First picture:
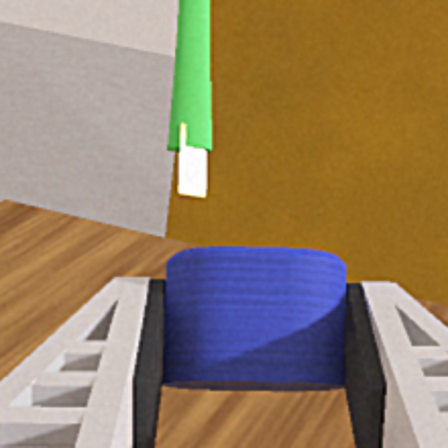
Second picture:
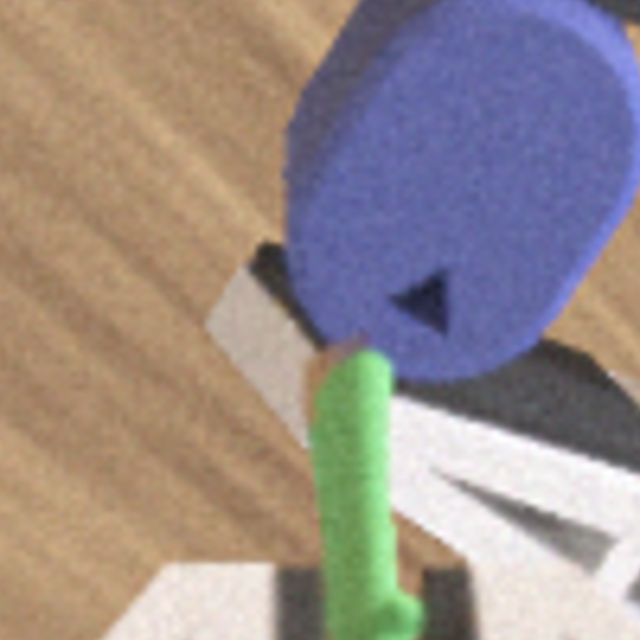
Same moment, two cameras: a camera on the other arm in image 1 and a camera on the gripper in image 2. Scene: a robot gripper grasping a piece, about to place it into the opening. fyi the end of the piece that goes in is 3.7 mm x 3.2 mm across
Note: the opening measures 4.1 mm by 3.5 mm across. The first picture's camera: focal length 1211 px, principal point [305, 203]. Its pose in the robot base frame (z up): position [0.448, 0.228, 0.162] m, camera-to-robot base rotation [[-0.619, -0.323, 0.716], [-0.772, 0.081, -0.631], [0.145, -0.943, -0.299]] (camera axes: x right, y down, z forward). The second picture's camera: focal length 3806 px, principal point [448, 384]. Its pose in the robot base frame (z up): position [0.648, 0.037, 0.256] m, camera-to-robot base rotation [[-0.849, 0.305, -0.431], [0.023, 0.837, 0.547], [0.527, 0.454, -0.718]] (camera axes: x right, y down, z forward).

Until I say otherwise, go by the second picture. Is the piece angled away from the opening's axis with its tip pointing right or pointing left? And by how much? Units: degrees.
0°

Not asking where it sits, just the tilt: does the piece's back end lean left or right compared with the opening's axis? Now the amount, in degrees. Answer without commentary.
0°

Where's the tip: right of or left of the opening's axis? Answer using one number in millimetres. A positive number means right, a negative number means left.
-4.4

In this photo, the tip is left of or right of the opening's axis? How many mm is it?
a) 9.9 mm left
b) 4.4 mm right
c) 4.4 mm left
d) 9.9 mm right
c

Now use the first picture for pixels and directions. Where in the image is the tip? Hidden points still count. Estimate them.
[188, 196]

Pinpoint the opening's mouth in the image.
[205, 254]

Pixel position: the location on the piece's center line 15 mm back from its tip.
[191, 85]

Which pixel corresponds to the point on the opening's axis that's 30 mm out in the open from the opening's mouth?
[211, 26]

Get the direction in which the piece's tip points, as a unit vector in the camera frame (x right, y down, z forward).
[-0.01, 0.98, -0.22]

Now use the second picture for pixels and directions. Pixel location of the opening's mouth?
[425, 303]

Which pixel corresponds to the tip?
[345, 360]

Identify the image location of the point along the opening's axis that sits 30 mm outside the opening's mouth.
[452, 516]

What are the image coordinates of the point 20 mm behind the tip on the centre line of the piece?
[355, 507]

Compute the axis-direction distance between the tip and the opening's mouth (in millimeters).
8.2 mm

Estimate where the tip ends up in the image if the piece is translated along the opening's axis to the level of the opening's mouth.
[342, 308]

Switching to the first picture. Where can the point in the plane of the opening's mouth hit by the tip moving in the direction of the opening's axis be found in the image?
[186, 259]

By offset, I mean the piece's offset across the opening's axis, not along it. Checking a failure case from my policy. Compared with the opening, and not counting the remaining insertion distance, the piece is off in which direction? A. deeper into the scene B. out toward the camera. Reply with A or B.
A

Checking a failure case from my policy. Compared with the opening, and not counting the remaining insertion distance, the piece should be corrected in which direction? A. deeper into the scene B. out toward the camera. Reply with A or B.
B
